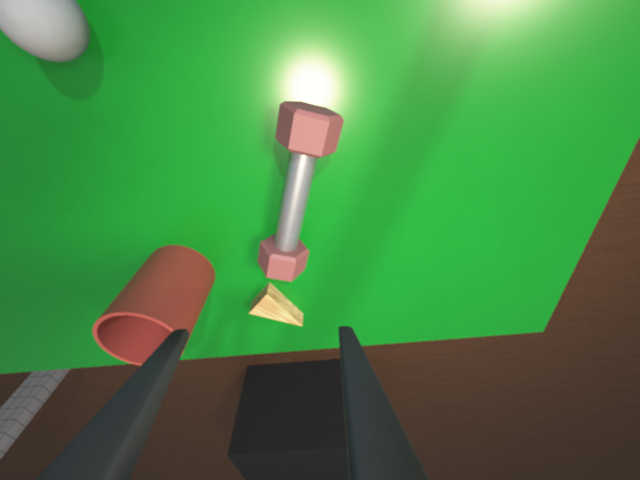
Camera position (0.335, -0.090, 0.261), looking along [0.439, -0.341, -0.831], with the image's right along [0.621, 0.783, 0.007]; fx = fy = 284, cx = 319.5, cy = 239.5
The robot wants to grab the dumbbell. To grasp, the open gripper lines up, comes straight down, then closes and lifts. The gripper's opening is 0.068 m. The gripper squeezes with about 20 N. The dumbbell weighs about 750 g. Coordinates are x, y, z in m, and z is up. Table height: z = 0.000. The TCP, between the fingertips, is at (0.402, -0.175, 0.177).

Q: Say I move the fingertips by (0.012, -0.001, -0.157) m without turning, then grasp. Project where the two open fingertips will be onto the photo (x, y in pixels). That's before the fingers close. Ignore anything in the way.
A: (262, 200) and (335, 198)

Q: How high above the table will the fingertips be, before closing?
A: 0.020 m

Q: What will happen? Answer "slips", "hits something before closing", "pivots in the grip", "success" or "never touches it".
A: success

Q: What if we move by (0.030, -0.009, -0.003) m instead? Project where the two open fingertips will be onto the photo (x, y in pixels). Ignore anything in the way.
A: (226, 363) and (358, 361)

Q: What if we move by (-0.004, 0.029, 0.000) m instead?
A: (225, 298) and (390, 295)

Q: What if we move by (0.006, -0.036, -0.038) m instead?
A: (183, 309) and (293, 307)

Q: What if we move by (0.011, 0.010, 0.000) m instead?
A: (220, 335) and (369, 332)

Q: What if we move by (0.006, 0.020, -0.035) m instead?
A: (245, 268) and (371, 266)

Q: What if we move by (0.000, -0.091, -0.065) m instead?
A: (145, 310) and (235, 308)

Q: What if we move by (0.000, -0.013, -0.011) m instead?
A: (180, 324) and (315, 321)

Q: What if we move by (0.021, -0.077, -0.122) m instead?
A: (205, 269) and (277, 267)
